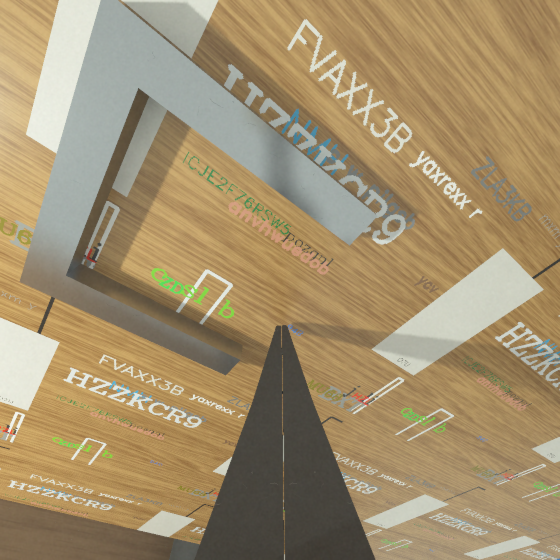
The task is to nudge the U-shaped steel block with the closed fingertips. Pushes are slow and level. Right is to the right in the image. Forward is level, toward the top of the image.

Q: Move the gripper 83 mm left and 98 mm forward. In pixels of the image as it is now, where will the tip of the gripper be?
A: (35, 108)

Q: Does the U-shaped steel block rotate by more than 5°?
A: No.

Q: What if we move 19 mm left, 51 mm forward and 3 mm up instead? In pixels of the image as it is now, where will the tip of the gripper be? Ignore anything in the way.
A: (236, 240)

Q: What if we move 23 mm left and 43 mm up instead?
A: (225, 403)
